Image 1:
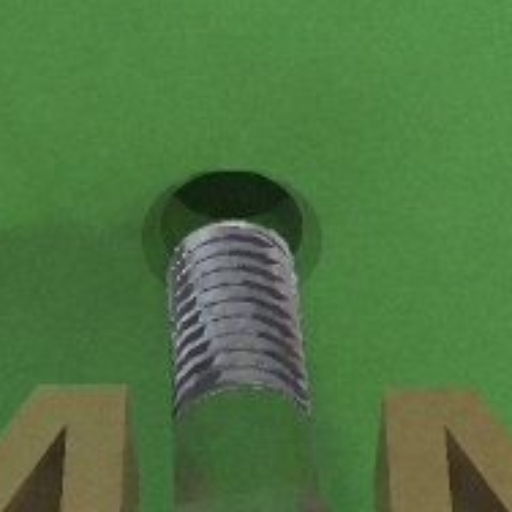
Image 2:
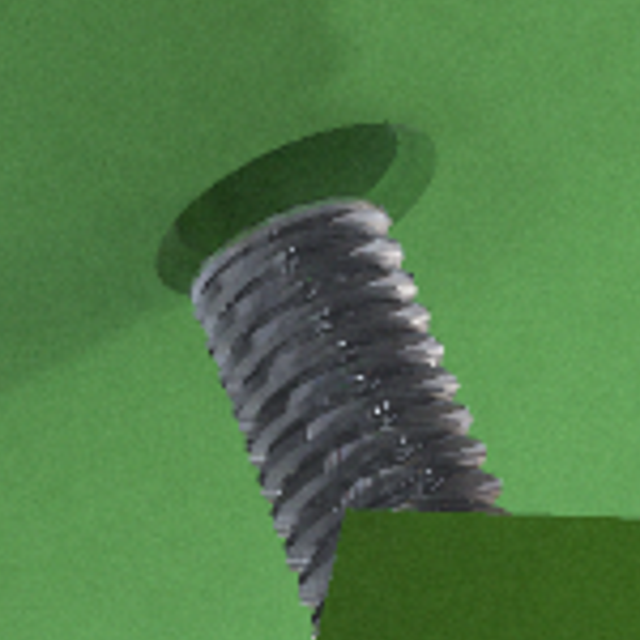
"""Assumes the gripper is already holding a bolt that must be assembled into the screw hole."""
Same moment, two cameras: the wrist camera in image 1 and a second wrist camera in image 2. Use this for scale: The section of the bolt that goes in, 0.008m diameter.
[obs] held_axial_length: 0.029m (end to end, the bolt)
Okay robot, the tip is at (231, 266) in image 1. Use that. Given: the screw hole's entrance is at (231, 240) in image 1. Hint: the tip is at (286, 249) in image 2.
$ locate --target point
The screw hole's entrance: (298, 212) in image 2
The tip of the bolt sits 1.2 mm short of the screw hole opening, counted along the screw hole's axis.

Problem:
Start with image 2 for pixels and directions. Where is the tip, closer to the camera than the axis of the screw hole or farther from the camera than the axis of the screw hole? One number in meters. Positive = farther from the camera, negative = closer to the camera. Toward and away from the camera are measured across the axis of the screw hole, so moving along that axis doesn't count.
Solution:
0.000
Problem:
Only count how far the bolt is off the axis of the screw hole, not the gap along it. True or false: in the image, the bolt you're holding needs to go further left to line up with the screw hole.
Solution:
False
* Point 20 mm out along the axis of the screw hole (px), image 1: (233, 510)
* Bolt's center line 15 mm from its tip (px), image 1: (244, 464)
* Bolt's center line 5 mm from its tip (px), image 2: (335, 375)
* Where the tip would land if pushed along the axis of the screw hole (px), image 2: (274, 220)
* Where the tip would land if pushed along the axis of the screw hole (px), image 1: (231, 252)
